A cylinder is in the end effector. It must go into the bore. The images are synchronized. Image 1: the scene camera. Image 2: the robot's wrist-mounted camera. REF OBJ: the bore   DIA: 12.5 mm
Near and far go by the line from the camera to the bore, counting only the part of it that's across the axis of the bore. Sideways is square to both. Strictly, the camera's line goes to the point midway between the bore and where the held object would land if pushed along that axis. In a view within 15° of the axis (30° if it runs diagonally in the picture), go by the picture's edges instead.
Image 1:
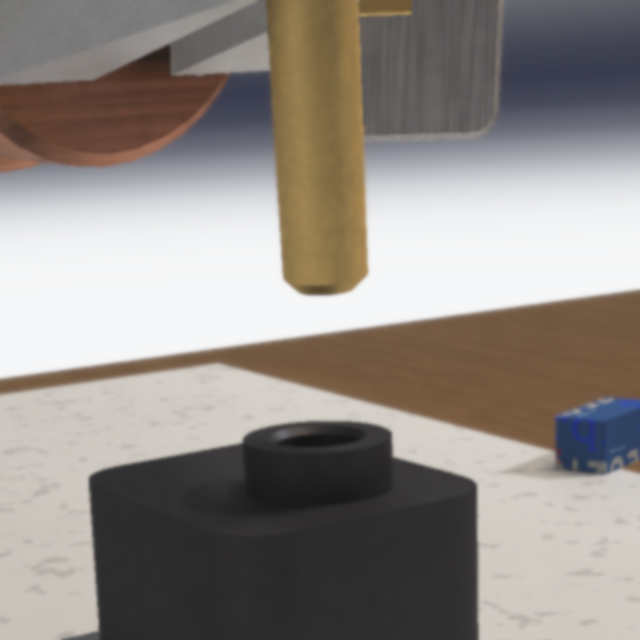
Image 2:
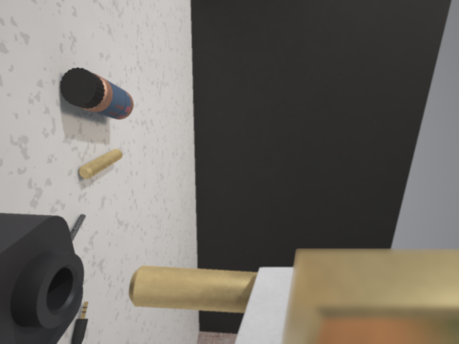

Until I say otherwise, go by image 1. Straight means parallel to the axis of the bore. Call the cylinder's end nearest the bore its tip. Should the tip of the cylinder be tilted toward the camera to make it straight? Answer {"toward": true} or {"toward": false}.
{"toward": true}
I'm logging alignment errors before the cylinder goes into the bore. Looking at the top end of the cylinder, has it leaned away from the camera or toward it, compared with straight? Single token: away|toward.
toward
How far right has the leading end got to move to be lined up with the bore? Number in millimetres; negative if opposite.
-2
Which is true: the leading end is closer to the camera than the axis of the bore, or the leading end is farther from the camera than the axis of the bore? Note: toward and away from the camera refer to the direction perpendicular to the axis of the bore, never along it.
closer
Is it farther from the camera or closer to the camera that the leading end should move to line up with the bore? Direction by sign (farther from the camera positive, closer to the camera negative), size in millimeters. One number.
2
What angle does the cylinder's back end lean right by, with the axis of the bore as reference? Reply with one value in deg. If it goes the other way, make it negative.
-1.0
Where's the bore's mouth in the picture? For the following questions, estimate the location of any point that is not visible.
(316, 436)
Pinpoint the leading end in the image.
(326, 289)
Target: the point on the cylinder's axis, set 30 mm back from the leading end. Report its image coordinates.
(315, 71)
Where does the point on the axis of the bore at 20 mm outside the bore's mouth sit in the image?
(312, 298)
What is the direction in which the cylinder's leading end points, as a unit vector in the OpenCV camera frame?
[0.09, 0.94, 0.33]
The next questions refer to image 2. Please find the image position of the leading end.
(133, 285)
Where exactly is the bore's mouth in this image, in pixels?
(63, 288)
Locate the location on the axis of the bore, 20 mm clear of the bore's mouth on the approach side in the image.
(125, 292)
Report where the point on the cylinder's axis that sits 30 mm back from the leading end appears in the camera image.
(227, 290)
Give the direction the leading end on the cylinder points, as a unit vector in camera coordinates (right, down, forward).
[-1.00, -0.07, -0.03]
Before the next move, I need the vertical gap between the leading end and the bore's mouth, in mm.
21 mm
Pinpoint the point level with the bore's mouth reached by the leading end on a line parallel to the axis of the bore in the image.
(68, 281)
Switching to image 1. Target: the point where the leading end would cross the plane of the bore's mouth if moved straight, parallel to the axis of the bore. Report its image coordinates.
(331, 438)
